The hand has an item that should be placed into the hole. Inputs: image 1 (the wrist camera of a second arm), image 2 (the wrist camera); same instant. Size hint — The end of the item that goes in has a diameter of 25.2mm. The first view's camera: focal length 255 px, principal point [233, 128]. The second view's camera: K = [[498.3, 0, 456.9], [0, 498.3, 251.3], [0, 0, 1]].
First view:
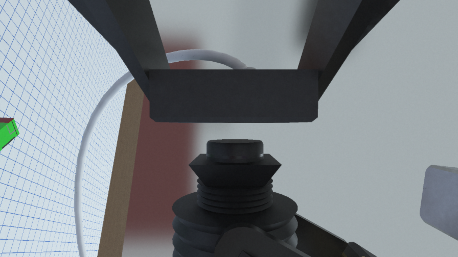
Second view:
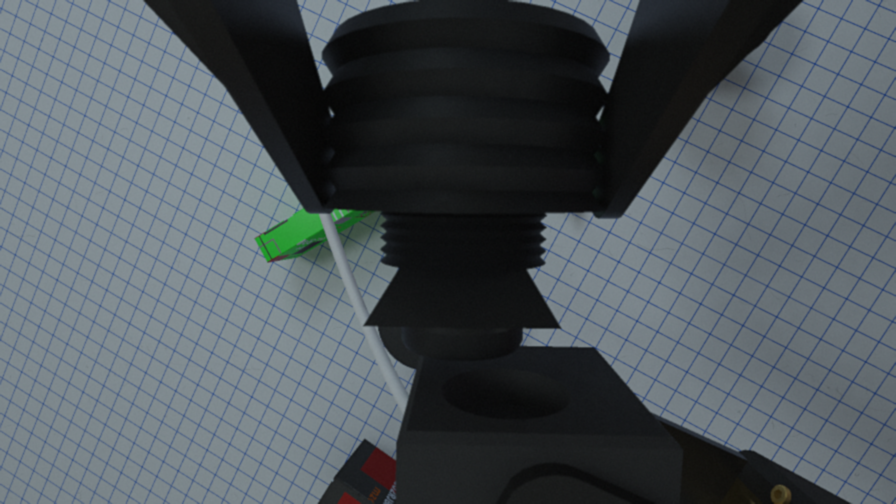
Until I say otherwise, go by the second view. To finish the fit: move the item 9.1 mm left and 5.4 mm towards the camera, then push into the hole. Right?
No. That move goes the wrong way. Shift the item 9.1 mm right and 5.4 mm towards the camera. Then push it straight in.
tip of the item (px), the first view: [234, 140]
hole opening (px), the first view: [249, 122]
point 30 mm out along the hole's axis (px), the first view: [249, 195]
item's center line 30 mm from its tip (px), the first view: [234, 207]
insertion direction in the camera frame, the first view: [0.00, -1.00, -0.02]
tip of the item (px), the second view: [461, 342]
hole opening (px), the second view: [505, 390]
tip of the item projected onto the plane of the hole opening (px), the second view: [461, 379]
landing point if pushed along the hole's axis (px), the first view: [234, 122]
